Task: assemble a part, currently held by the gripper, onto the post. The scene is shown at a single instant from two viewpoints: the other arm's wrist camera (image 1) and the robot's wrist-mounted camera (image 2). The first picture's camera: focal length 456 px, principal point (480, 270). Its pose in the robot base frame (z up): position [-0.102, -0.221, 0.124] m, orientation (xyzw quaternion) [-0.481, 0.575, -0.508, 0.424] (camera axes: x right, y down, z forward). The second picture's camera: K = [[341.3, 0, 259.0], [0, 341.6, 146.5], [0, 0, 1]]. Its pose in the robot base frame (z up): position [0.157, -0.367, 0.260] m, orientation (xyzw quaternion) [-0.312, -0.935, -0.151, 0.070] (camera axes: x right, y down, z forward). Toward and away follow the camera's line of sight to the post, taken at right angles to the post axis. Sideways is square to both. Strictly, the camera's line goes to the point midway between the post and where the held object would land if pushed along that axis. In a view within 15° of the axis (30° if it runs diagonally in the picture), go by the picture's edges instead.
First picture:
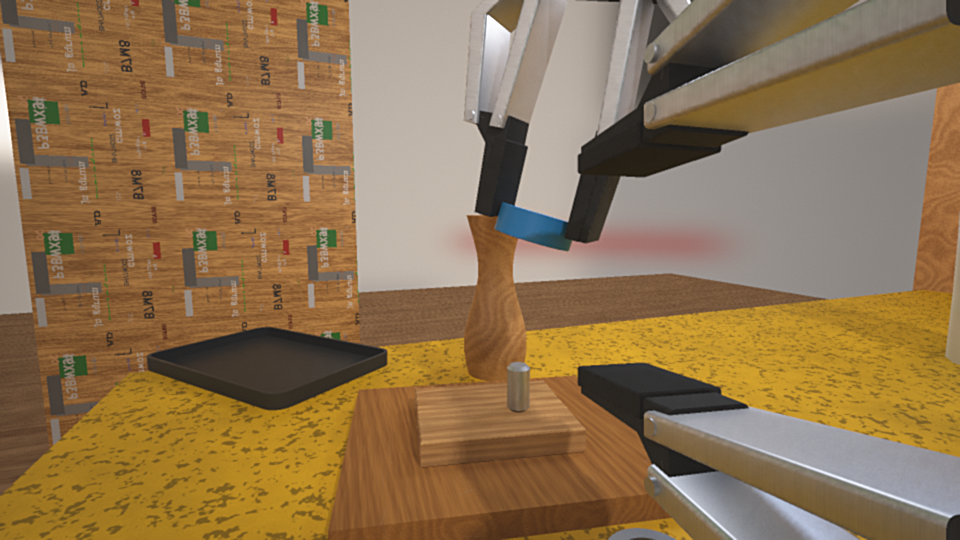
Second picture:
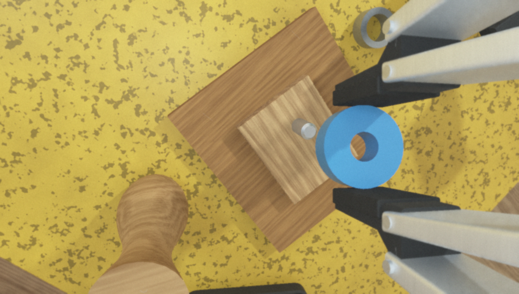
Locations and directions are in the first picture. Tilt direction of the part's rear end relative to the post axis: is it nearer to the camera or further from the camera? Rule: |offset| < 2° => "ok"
ok
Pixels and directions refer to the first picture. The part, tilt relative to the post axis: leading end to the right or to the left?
Left
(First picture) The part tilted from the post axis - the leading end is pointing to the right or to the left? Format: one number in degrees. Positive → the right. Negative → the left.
-16
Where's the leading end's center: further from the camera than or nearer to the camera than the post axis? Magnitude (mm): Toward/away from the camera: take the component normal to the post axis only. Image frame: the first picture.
Further, 0.8 mm
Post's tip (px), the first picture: (518, 364)
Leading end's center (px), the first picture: (531, 239)
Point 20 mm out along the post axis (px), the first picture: (518, 326)
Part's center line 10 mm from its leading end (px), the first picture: (537, 220)
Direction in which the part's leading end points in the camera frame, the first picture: [-0.28, 0.95, 0.16]
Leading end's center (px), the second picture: (352, 147)
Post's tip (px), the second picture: (309, 131)
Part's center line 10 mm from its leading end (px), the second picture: (361, 146)
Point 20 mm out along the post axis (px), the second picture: (321, 138)
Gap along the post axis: 63.7 mm
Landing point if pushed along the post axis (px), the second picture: (306, 124)
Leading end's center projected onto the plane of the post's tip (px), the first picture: (529, 364)
